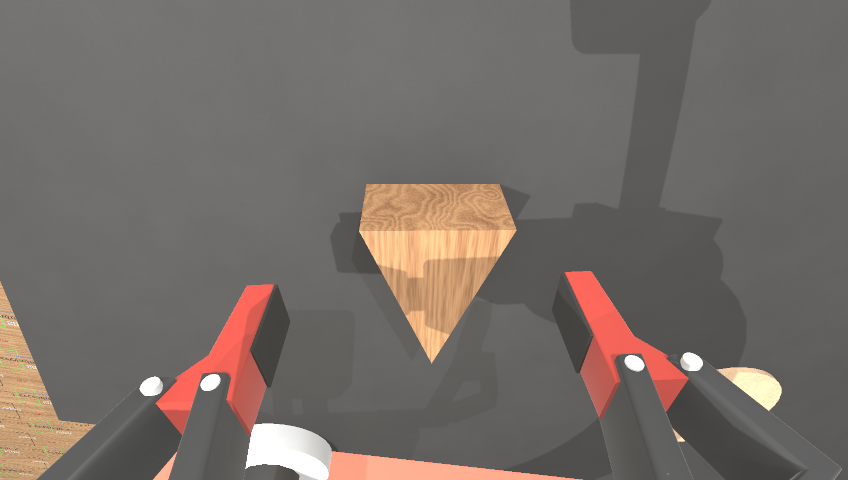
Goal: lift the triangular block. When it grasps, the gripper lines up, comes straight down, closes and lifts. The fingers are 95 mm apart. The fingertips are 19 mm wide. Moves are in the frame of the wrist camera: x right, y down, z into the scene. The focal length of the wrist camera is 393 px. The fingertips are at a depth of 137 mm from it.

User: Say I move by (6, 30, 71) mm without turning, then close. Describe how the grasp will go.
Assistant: It's held firmly, and lifts cleanly.

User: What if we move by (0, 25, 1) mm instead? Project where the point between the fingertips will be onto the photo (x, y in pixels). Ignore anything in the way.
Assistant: (420, 367)

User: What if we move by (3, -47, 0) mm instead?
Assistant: (428, 164)

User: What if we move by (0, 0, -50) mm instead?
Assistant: (419, 330)

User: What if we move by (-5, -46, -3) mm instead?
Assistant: (405, 164)

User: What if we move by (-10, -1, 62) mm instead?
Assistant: (401, 277)

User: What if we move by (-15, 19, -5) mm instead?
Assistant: (377, 355)

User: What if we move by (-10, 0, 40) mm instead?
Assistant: (399, 284)

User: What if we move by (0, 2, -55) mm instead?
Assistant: (418, 344)
